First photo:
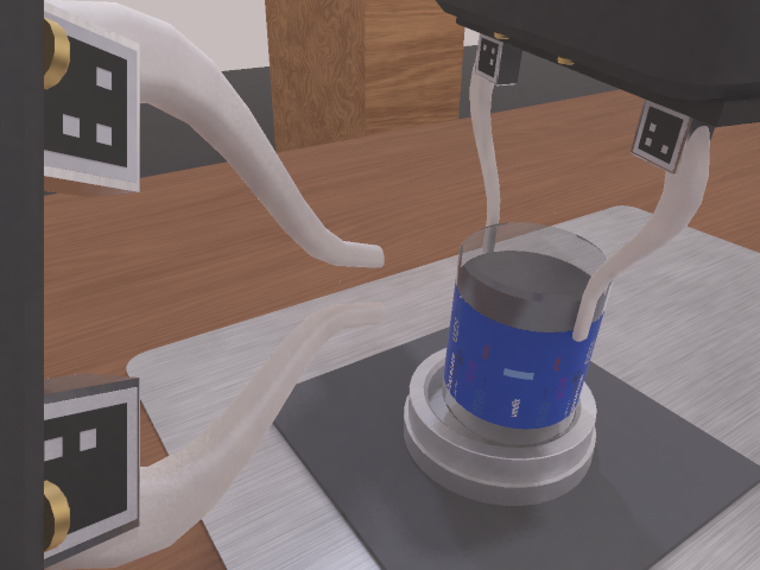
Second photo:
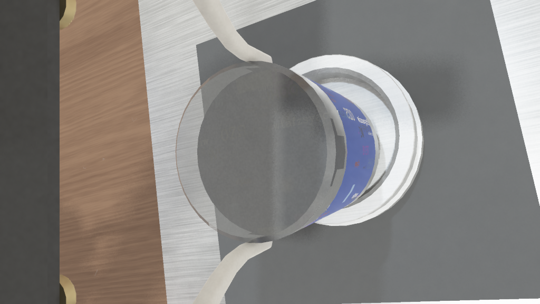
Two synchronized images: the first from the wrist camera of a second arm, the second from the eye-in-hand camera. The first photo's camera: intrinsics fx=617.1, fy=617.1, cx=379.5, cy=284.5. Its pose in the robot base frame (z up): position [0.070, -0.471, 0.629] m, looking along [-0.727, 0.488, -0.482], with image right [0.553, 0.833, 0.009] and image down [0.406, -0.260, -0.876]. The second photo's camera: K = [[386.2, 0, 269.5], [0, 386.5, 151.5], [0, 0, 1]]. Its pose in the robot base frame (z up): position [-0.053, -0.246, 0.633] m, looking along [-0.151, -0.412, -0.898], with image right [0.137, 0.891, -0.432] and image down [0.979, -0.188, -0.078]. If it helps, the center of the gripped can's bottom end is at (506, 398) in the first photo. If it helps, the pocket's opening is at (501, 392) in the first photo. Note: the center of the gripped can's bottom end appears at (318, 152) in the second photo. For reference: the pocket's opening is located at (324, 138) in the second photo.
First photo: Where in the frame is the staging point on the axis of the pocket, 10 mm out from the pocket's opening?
(503, 374)
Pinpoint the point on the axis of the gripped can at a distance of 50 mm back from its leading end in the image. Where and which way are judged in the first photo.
(525, 306)
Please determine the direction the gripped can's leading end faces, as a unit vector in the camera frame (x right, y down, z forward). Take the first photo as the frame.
[-0.04, 0.84, 0.54]
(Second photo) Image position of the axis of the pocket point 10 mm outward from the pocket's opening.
(317, 135)
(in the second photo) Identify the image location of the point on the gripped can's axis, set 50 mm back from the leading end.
(276, 152)
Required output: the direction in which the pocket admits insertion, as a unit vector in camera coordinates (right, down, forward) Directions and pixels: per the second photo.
[0.43, 0.08, 0.90]
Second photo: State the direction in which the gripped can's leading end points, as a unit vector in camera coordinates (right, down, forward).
[0.43, 0.00, 0.90]
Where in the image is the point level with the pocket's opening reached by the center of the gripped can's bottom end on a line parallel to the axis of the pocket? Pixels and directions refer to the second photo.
(320, 152)
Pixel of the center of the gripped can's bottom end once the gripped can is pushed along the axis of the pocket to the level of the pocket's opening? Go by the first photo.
(506, 402)
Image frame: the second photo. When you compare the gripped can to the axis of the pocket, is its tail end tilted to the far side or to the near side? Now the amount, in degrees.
Near side, 1°
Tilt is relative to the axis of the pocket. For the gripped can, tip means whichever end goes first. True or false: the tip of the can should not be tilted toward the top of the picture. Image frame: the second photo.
True
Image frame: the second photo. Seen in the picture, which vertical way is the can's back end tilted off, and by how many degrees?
Down, 4°
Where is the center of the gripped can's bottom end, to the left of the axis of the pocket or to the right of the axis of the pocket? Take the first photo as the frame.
Right
